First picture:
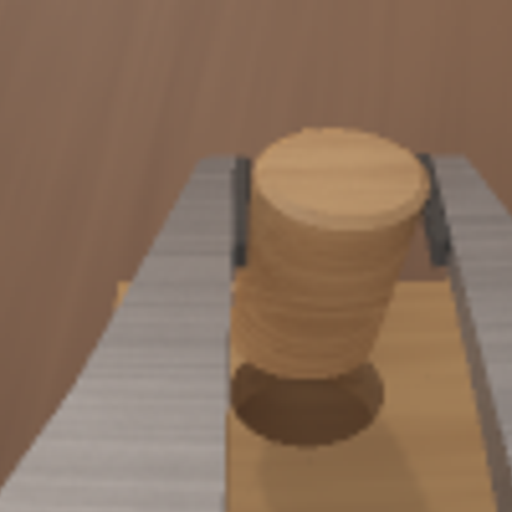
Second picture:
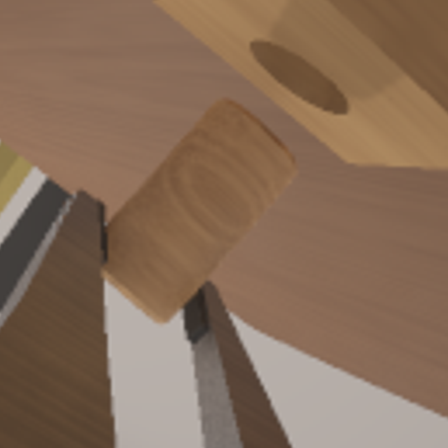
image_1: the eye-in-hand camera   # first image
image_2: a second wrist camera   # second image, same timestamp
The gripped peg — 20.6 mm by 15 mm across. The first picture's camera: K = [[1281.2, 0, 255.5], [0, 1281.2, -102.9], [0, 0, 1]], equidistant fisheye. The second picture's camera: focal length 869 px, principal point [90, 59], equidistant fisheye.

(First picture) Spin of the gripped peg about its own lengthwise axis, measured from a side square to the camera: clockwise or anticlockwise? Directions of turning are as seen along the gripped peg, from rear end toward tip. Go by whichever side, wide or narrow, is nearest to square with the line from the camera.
Anticlockwise
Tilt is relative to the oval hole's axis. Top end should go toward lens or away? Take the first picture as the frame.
toward
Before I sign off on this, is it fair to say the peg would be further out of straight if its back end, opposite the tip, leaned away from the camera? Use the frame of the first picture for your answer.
Yes
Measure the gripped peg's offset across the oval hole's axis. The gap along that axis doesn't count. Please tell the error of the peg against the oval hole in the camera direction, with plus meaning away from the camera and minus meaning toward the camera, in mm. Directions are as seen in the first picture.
+4.2 mm
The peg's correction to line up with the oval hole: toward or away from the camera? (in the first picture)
Toward
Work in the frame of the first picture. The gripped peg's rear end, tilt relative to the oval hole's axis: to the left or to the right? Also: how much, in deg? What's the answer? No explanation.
5 deg right
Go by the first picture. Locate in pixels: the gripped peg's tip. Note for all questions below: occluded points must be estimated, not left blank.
[301, 336]
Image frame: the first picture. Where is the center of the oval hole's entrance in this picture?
[306, 392]
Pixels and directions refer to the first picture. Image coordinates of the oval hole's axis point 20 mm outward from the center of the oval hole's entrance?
[312, 339]
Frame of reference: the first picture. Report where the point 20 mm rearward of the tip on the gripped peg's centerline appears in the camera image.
[322, 257]
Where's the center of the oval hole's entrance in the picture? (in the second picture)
[299, 78]
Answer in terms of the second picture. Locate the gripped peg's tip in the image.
[261, 132]
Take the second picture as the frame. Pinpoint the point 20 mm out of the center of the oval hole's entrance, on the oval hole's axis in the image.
[242, 171]
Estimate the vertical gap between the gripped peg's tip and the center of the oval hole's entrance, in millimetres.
11.0
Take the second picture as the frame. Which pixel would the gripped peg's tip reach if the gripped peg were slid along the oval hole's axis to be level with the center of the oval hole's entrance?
[291, 83]
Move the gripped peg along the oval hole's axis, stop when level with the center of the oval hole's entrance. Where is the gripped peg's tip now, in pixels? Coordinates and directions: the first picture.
[298, 365]
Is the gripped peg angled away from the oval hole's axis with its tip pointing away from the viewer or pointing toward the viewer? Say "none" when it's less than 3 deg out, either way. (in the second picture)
Toward
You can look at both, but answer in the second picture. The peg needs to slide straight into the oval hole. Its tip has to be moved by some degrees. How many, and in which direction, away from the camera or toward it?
4 degrees, away from the camera.
